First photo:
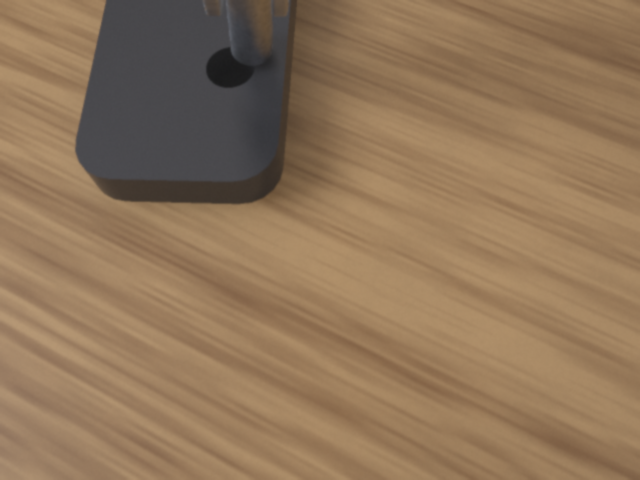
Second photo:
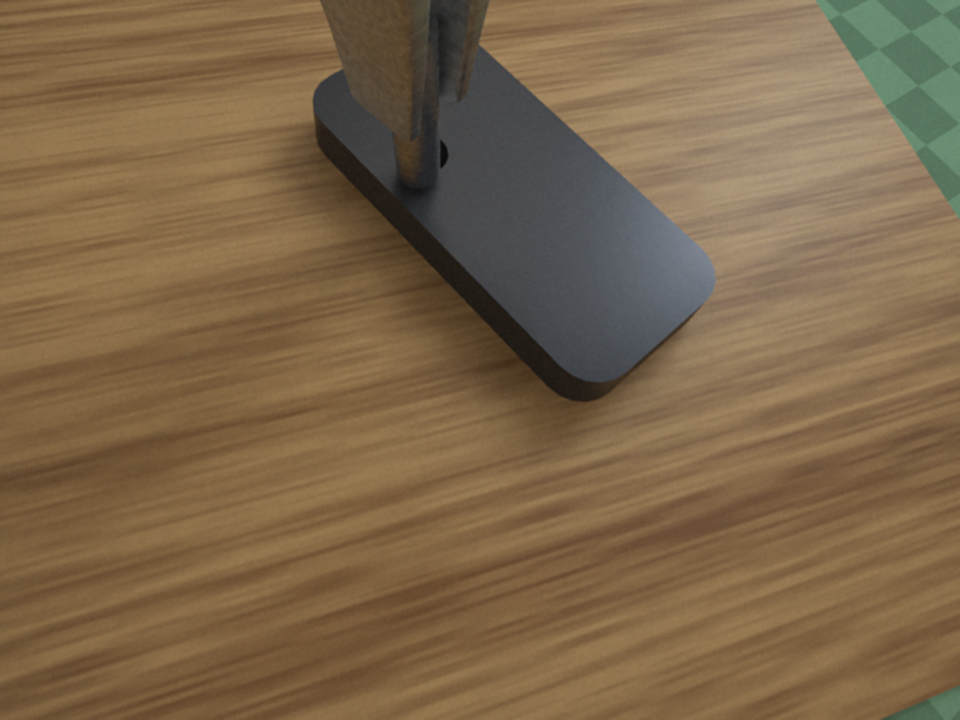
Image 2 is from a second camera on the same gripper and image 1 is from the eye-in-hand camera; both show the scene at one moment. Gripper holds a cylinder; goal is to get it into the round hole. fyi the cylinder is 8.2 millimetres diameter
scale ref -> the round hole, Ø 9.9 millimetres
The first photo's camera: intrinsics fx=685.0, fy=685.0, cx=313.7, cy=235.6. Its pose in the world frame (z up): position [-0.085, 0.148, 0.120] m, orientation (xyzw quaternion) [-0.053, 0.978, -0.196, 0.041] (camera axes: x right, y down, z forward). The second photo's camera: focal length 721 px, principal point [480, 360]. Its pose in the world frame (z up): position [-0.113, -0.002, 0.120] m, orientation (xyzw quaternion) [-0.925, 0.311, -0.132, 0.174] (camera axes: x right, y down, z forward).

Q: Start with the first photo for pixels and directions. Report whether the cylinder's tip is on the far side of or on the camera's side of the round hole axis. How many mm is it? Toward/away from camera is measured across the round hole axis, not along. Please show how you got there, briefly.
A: The first photo: bottom at [252, 48], round hole at [230, 67]
The second photo: bottom at [418, 169], round hole at [422, 152]
Let g be the gap along the axis, d the offset away from the first photo's camera, and s the offset to the right in the first photo
s ≈ 5.0 mm
In the first photo it looks 2.5 mm out along the axis: 0.62 g + 0.79 d - 0.02 s = 2.5
In the second photo it looks -3.1 mm out along the axis: 0.64 g - 0.36 d - 0.68 s = -3.1
Solving: g = 1.6 mm, d = 2.0 mm
Answer: 2.0 mm to the far side
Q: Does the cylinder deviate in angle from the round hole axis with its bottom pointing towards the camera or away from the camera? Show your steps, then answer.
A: Bottom at [252, 48]
10 mm back along its center line: [249, 14]
If it were straight, that would be at [244, 13]
The difference has a component of 2.3 px towards the camera
At about 4.29 px/mm, that's 2.3 / 4.29 = 0.5 mm
Its tail end leans asin(0.5 / 10) = 3° that way, so its bottom points away from the camera
Answer: Away
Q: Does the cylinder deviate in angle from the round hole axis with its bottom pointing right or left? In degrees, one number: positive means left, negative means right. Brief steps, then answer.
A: Bottom at [252, 48]
10 mm back along its center line: [249, 14]
If it were straight, that would be at [244, 13]
The difference has a component of 5.0 px right
At about 5.45 px/mm, that's 5.0 / 5.45 = 0.9 mm
Its tail end leans asin(0.9 / 10) = 5° that way, so its bottom points left
Answer: 5
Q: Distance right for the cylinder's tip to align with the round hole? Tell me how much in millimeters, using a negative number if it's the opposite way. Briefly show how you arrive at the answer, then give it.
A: Bottom at [252, 48], round hole at [230, 67]
Gap along the axis ≈ 1.6 mm
Pushed straight in, it lands at [253, 53]
Its miss has a component of 25.3 px right
Scale that way ≈ 5.04 px/mm
Offset = 25.3 / 5.04 = 5.0 mm
Answer: -5.0
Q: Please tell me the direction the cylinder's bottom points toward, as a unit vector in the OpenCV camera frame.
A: [-0.04, 0.36, 0.93]
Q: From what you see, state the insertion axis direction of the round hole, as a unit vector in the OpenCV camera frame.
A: [0.06, 0.39, 0.92]
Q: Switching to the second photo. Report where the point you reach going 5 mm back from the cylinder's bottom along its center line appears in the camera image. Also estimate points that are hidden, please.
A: [417, 152]
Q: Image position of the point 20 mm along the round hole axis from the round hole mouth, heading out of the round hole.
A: [430, 72]
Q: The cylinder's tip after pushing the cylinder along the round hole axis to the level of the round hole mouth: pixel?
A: [417, 175]
